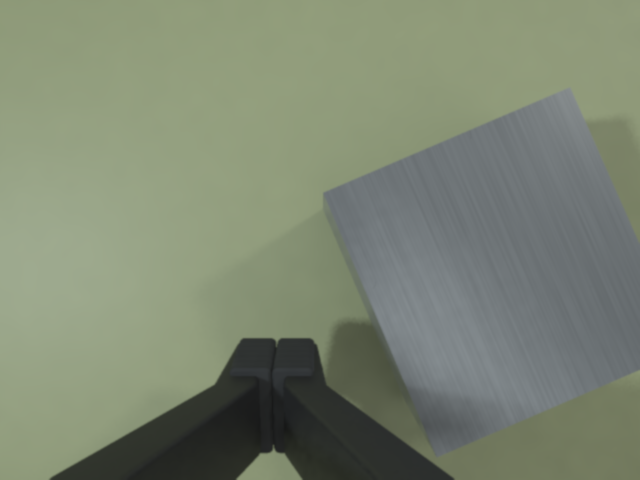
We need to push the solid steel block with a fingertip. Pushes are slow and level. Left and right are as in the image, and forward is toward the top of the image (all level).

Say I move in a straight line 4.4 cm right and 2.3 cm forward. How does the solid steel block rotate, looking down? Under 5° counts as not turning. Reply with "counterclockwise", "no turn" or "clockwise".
no turn
